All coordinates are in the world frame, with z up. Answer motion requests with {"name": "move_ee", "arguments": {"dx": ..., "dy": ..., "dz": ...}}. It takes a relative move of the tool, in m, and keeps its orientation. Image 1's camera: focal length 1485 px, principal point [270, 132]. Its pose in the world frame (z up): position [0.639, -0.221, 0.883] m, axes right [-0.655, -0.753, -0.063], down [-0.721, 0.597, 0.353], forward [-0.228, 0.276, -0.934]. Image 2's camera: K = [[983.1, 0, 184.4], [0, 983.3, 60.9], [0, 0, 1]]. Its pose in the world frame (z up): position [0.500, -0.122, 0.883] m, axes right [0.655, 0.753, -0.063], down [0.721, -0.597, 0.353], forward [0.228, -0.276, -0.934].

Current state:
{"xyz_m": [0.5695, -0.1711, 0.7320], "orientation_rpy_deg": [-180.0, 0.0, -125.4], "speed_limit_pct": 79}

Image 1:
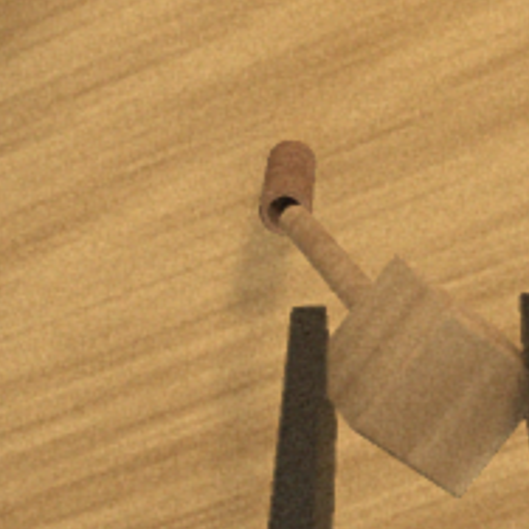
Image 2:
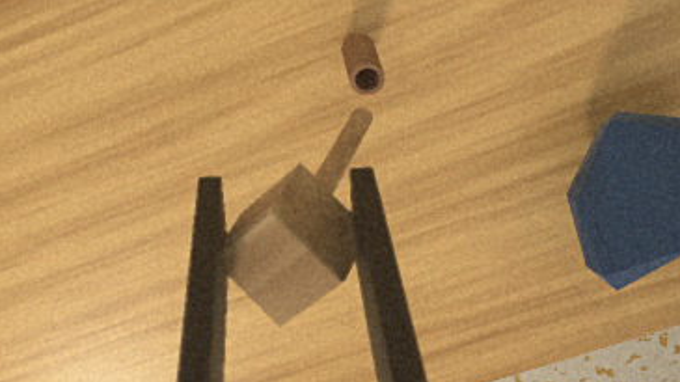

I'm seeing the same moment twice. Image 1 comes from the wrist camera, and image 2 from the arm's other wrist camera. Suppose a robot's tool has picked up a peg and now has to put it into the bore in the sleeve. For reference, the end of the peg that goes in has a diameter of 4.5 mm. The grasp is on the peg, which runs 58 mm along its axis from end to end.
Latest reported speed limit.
79%
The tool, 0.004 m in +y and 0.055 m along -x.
{"name": "move_ee", "arguments": {"dx": -0.0550, "dy": 0.0040, "dz": 0.0000}}
